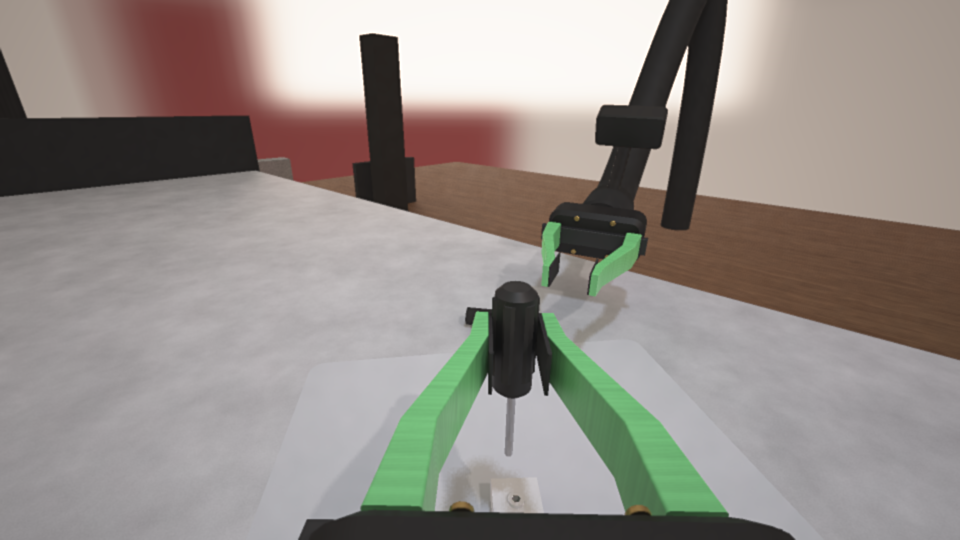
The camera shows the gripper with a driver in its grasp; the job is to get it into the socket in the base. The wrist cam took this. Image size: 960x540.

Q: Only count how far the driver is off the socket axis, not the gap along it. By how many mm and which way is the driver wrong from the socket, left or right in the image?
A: 5.0 mm left
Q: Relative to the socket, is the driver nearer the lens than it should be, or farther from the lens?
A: Farther
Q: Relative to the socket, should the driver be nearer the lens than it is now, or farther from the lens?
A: Nearer
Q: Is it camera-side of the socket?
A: No.
